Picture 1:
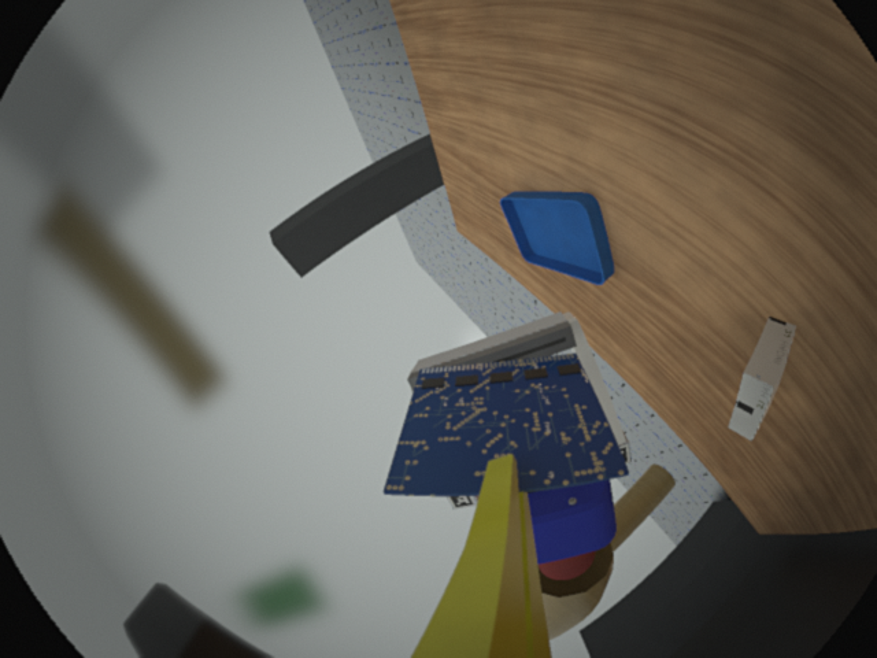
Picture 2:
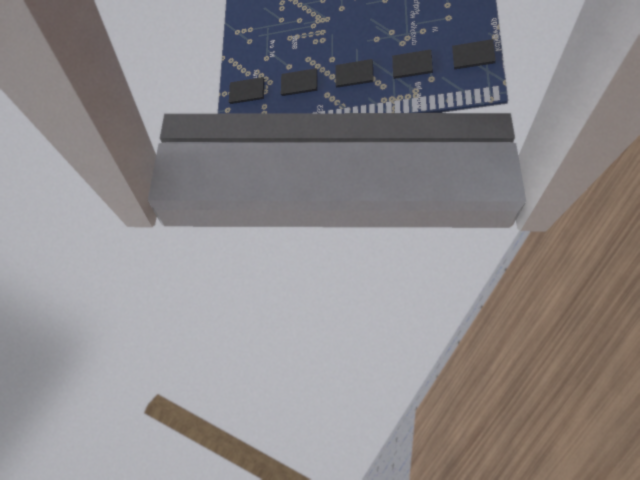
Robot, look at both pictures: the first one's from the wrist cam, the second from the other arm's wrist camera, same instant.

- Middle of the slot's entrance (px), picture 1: (489, 364)
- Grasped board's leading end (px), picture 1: (498, 363)
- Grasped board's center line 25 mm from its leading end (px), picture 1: (500, 399)
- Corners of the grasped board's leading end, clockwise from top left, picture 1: (423, 368), (573, 352), (572, 356), (423, 371)
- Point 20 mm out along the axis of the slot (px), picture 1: (488, 386)
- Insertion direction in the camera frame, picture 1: [0.14, -0.28, 0.95]
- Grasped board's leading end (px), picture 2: (352, 123)
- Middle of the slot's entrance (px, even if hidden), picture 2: (336, 127)
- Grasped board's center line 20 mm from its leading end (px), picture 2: (351, 52)
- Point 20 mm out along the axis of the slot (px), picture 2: (336, 64)
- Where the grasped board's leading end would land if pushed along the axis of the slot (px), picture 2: (352, 127)
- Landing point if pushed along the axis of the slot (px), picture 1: (498, 362)
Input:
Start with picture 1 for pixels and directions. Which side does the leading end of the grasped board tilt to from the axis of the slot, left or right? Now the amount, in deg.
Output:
3° left
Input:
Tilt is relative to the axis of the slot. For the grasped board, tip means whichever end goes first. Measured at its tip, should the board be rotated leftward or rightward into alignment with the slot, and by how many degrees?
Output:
Rightward, 3°
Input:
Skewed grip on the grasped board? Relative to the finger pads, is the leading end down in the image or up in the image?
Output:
Up
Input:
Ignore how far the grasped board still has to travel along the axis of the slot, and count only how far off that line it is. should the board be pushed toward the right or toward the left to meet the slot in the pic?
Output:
toward the left
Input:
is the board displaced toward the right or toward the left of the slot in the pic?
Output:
toward the right
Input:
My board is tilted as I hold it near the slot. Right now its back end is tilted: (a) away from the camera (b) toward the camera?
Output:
a
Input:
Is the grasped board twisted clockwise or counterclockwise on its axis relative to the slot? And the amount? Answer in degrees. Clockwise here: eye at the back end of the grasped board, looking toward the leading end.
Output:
14° clockwise
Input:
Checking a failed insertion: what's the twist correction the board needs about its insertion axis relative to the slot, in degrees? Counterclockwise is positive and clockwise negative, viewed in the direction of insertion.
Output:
14°
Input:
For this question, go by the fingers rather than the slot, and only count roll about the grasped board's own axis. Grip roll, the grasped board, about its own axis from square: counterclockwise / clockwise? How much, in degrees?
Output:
19° clockwise
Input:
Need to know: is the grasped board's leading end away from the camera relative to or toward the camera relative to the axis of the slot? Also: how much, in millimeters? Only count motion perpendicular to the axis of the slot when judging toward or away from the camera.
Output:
1.4 mm toward
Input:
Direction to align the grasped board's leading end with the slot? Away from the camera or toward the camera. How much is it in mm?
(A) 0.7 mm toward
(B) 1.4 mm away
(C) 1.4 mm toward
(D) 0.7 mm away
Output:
B
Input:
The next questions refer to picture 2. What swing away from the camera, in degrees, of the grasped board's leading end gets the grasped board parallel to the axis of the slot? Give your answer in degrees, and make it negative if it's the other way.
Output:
-9
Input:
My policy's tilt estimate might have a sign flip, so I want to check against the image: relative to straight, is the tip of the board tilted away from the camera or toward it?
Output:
The tip is tilted away from the camera.
